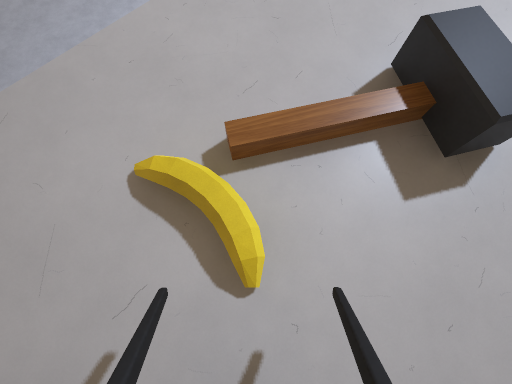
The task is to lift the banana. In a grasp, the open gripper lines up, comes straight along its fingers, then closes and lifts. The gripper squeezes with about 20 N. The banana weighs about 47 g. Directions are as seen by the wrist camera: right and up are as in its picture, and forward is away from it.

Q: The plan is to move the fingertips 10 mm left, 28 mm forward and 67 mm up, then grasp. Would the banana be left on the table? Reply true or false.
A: true
